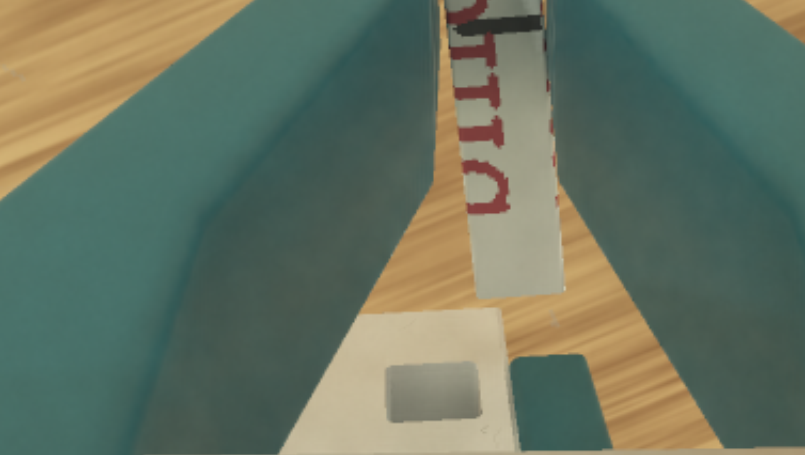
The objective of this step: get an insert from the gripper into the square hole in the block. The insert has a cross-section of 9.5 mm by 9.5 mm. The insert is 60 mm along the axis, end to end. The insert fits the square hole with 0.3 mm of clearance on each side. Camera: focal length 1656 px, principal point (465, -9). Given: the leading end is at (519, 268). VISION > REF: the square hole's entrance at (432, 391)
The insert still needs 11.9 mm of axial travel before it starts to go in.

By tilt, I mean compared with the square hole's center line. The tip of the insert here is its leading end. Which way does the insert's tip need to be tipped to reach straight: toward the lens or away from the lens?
Toward the lens, by 4°.
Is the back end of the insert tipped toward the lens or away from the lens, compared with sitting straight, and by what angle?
Toward the lens, 4°
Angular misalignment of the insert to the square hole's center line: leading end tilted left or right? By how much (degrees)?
4 deg right
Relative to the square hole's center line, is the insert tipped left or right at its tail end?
Left
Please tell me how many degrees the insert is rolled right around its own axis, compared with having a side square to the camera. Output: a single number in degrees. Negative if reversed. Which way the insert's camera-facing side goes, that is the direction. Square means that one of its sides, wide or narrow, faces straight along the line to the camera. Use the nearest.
-2
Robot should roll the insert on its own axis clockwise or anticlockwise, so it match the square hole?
anticlockwise
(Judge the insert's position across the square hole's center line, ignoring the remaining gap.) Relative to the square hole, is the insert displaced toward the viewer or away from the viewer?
Away from the viewer
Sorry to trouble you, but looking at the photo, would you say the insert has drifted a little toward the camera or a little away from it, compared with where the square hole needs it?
away
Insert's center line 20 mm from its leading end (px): (504, 110)
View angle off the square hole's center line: 54 deg
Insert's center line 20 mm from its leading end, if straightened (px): (517, 102)
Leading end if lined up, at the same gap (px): (429, 297)
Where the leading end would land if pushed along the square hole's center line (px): (520, 361)
